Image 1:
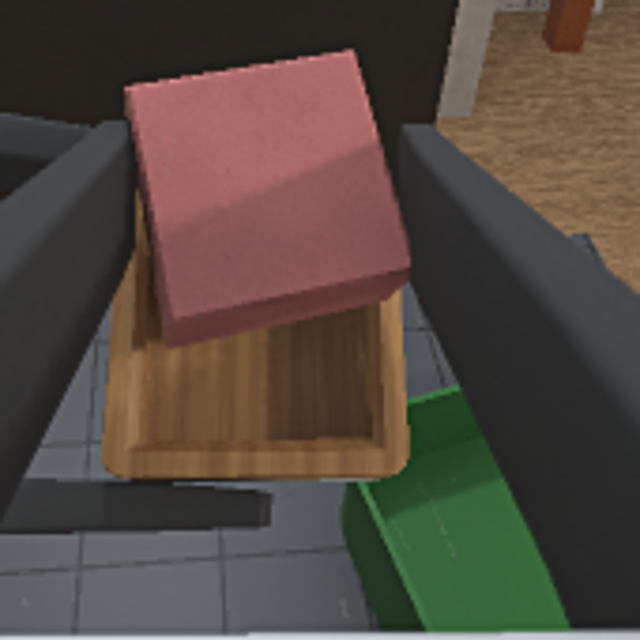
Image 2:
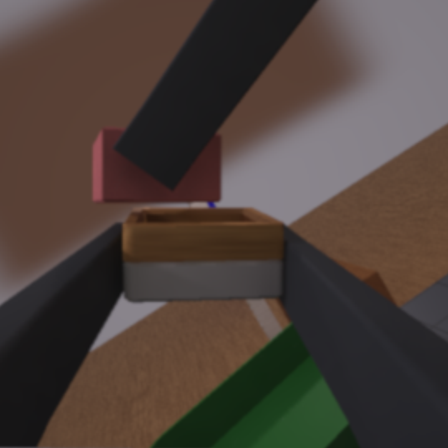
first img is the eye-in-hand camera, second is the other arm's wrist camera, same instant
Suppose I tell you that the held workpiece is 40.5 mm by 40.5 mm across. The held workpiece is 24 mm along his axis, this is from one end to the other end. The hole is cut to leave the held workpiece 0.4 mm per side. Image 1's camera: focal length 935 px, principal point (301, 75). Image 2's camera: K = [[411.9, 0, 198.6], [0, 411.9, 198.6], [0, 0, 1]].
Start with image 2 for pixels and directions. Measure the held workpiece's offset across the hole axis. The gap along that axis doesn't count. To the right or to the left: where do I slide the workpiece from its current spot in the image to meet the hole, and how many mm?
To the right, 17.7 mm

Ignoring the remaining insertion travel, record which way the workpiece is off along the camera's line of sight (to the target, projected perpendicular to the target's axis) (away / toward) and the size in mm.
Toward, 1.2 mm

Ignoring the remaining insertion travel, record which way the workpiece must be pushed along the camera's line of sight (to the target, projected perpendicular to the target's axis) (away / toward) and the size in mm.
Away, 1.2 mm

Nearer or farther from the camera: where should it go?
farther

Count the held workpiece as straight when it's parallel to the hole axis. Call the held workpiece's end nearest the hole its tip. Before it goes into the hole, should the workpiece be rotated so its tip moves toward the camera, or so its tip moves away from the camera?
It should be rotated so its tip moves away from the camera.

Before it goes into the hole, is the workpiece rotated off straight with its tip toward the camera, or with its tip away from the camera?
It's rotated with its tip toward the camera.
